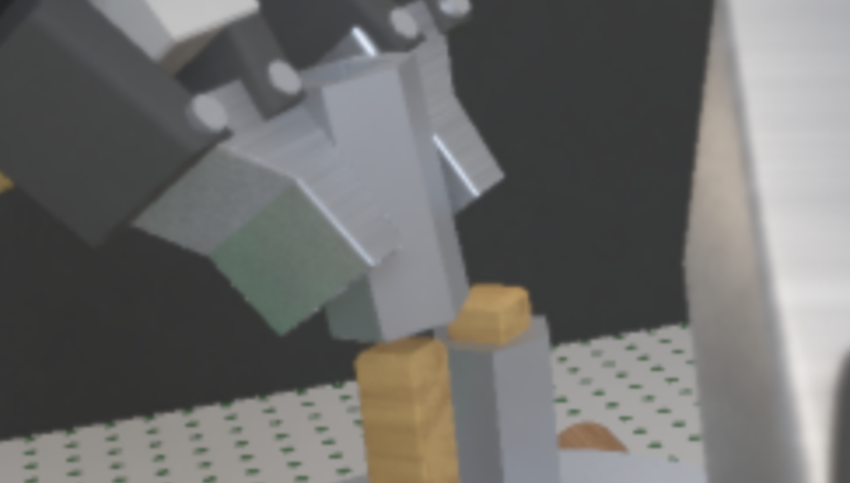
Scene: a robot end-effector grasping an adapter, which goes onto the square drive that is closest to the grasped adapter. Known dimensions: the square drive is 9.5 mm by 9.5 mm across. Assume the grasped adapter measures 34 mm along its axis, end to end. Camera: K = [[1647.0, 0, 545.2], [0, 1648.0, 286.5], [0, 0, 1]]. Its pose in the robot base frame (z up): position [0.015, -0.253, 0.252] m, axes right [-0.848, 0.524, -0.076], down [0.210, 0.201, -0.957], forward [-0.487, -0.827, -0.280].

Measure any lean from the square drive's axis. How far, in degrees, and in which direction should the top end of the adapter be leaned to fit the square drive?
7° to the right
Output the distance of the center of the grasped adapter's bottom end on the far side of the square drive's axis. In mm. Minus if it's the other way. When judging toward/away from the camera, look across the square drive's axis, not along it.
-1.2
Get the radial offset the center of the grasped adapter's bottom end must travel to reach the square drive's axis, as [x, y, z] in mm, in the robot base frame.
[0.1, -1.4, 0.0]
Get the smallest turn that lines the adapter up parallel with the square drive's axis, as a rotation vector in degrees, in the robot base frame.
[-2, -7, 0]
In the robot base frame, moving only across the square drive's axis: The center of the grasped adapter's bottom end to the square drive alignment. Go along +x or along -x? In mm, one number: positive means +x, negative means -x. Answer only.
0.1
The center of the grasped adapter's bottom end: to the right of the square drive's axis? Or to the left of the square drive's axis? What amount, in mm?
Right, 0.7 mm
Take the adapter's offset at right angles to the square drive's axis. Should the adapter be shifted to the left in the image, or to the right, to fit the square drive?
It should be shifted to the left.
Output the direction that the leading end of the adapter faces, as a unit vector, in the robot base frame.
[-0.12, 0.04, -0.99]
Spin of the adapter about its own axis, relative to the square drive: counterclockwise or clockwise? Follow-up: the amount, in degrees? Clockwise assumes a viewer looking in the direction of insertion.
Clockwise, 13°
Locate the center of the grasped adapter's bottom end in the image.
(402, 316)
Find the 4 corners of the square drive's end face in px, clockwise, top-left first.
(360, 352), (390, 334), (439, 338), (409, 356)
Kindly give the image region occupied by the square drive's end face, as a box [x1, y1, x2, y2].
[360, 334, 439, 356]
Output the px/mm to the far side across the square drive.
2.2
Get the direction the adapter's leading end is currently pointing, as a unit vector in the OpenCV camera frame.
[0.20, 0.93, 0.30]
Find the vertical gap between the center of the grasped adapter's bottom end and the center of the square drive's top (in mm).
4.3 mm
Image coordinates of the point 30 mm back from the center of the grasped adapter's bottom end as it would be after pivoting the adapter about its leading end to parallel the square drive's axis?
(379, 97)
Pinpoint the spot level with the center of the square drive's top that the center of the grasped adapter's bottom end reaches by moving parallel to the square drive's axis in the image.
(405, 347)
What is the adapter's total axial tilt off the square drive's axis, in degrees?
7°
